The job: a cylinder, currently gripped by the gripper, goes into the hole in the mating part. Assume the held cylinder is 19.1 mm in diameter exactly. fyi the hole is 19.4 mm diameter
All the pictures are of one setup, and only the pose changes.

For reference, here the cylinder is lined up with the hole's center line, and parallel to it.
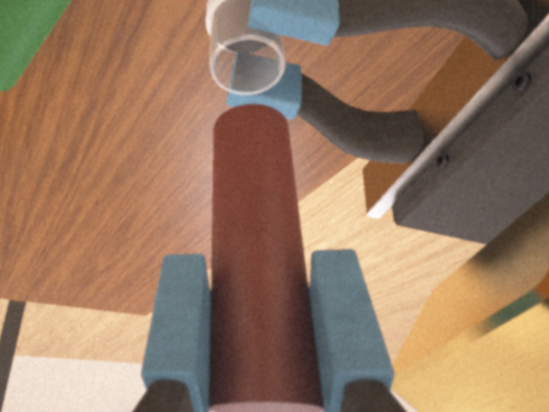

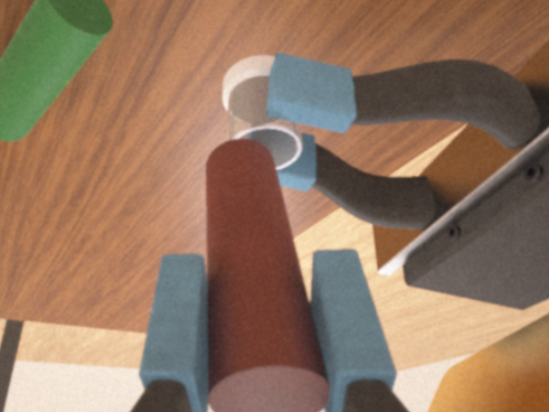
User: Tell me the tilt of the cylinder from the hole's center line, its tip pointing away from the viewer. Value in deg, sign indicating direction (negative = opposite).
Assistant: 18
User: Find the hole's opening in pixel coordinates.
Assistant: [264, 150]
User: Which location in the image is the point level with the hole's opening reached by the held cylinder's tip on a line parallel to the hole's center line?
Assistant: [239, 142]
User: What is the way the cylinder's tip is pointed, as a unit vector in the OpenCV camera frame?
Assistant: [-0.02, -0.58, 0.82]
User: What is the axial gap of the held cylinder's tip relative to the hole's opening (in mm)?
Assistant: 9.1 mm

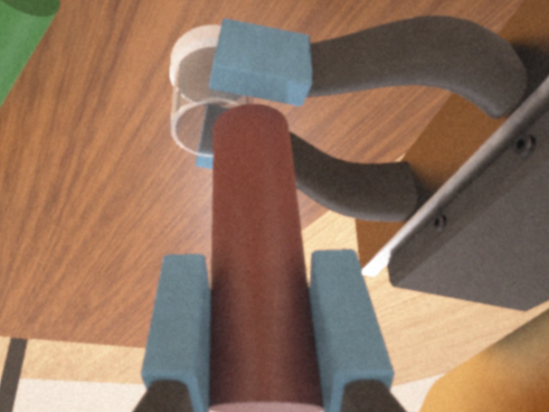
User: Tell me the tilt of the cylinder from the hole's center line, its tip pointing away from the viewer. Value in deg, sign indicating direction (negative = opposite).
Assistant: -2
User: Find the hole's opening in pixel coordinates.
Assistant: [212, 130]
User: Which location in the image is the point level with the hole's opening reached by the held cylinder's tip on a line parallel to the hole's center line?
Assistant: [250, 128]
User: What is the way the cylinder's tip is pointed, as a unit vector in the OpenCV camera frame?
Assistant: [0.02, -0.80, 0.59]
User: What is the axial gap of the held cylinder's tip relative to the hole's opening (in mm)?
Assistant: 0.5 mm

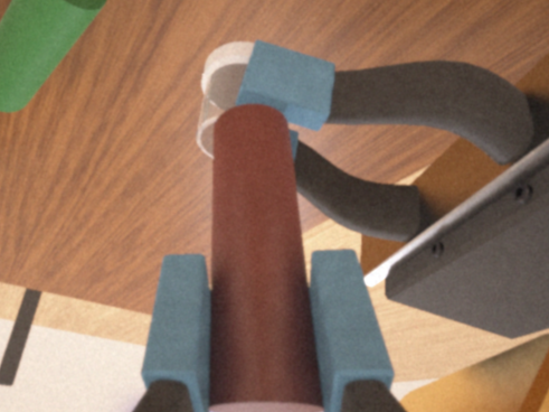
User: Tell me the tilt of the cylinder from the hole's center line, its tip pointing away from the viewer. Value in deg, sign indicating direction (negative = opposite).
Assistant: 1
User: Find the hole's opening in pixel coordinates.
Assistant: [234, 142]
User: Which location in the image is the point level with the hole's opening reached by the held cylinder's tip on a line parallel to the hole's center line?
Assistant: [251, 119]
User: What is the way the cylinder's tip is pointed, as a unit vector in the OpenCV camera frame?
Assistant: [0.02, -0.80, 0.59]
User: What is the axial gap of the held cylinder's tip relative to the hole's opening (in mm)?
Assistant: 3.6 mm

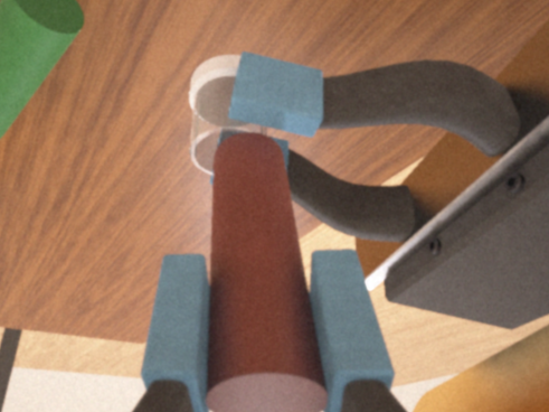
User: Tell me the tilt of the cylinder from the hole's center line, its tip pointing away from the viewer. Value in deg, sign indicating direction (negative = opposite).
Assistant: 14
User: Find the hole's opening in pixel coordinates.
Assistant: [228, 154]
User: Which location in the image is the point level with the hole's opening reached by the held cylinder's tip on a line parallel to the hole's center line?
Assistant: [248, 154]
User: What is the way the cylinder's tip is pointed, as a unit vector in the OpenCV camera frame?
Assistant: [0.03, -0.62, 0.79]
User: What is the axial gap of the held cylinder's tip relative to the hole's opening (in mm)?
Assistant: 2.4 mm

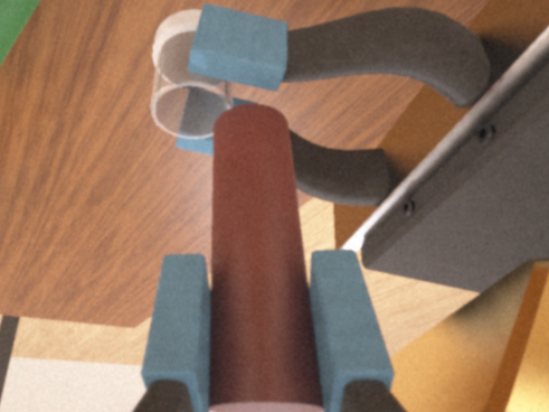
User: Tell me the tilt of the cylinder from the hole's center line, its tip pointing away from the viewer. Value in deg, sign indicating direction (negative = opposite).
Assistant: 0
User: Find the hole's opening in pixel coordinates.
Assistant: [191, 113]
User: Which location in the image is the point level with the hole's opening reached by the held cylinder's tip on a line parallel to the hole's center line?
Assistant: [249, 111]
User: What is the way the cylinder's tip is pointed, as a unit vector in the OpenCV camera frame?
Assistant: [0.02, -0.80, 0.59]
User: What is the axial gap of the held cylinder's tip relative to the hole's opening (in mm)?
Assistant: 6.4 mm

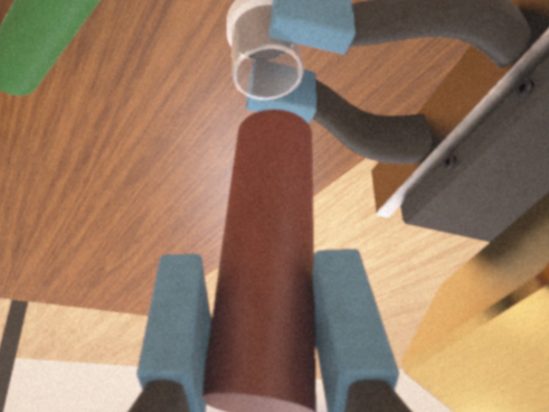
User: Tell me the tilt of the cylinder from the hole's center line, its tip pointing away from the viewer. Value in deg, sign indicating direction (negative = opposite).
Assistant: 4
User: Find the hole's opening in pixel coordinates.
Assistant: [267, 74]
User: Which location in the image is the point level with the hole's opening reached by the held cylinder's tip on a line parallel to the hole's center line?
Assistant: [267, 62]
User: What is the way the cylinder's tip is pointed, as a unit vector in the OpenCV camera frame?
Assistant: [0.14, -0.77, 0.63]
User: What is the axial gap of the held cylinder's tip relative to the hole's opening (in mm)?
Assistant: 29.0 mm

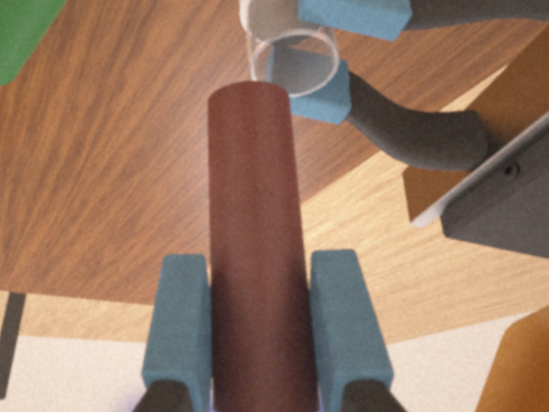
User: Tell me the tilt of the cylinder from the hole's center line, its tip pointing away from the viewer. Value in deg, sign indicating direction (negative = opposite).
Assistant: -13
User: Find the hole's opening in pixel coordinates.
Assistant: [293, 67]
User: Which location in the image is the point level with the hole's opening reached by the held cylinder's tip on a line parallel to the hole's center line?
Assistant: [246, 70]
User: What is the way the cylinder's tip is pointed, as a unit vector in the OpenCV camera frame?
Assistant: [-0.02, -0.93, 0.36]
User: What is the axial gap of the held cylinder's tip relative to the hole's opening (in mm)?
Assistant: 10.8 mm
